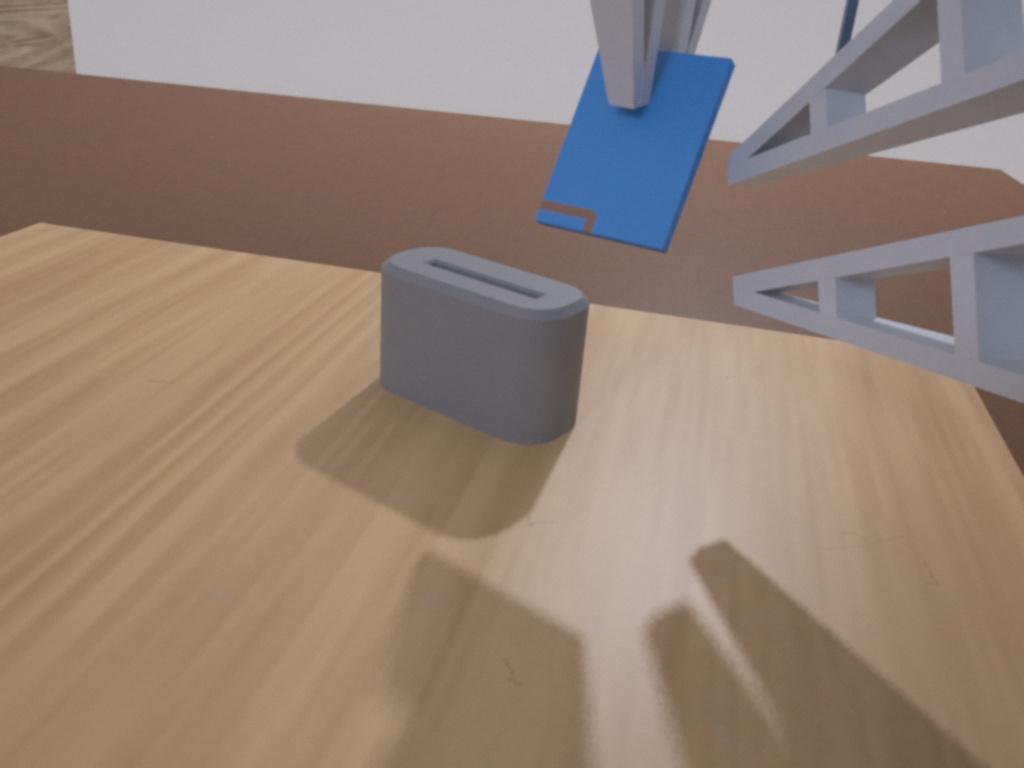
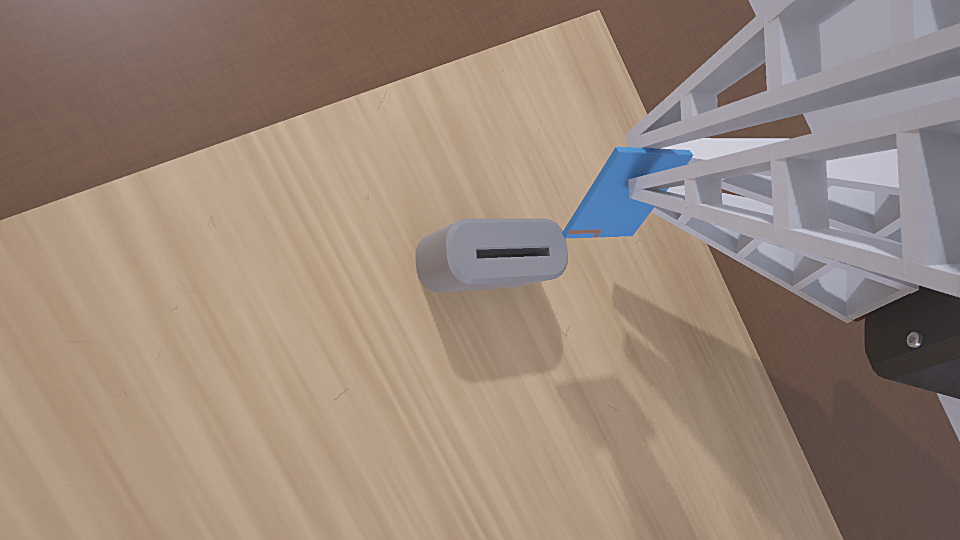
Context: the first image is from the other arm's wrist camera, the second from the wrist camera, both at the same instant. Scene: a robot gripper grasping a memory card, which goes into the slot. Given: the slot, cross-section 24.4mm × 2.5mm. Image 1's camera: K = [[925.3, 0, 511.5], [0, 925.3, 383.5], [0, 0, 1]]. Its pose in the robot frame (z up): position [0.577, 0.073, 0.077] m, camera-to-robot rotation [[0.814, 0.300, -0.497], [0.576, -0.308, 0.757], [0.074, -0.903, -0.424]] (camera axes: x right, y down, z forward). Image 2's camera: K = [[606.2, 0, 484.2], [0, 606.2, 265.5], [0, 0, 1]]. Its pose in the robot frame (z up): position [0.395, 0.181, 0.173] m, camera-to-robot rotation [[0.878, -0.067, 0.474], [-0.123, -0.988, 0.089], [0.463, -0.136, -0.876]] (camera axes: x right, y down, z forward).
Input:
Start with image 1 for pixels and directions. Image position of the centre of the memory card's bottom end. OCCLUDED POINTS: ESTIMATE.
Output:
(598, 236)

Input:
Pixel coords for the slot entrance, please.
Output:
(482, 277)

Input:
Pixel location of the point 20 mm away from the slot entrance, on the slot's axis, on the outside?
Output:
(490, 164)

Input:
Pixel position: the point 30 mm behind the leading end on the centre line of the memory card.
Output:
(661, 65)

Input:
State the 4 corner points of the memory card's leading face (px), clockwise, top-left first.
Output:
(534, 220), (661, 249), (666, 254), (540, 225)

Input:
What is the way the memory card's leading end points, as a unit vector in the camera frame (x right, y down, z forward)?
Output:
[-0.35, 0.94, -0.03]

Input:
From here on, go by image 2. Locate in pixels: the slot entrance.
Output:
(515, 252)

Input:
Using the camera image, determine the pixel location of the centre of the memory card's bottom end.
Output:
(597, 235)

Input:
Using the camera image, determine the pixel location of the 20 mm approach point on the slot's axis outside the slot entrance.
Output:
(554, 240)

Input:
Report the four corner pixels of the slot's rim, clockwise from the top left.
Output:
(477, 249), (550, 247), (550, 255), (478, 258)

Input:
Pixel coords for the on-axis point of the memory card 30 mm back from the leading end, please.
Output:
(652, 156)

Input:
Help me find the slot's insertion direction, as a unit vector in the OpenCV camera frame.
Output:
[-0.46, 0.14, 0.88]

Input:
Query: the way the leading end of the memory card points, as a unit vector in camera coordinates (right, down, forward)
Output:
[-0.32, 0.62, 0.71]

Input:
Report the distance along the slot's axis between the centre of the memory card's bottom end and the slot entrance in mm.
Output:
11.9 mm

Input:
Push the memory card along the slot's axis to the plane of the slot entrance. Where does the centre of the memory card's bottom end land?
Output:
(573, 242)

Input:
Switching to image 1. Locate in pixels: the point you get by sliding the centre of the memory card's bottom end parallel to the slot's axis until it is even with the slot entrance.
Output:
(590, 305)

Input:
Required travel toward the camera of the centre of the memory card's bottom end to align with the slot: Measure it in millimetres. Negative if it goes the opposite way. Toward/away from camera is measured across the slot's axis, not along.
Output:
-9.5

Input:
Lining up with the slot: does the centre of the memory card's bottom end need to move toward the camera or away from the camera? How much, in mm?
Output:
Away, 9.5 mm

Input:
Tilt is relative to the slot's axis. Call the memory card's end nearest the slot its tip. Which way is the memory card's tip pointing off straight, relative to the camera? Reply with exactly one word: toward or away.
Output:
toward

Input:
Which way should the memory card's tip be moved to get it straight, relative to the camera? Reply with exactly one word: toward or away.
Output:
away

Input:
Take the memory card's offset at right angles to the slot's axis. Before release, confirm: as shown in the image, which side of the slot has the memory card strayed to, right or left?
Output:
Right

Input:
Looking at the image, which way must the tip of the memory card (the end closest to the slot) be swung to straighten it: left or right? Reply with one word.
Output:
right

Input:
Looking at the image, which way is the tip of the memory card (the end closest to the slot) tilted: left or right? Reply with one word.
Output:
left

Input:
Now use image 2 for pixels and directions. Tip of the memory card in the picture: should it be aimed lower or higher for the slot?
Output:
higher
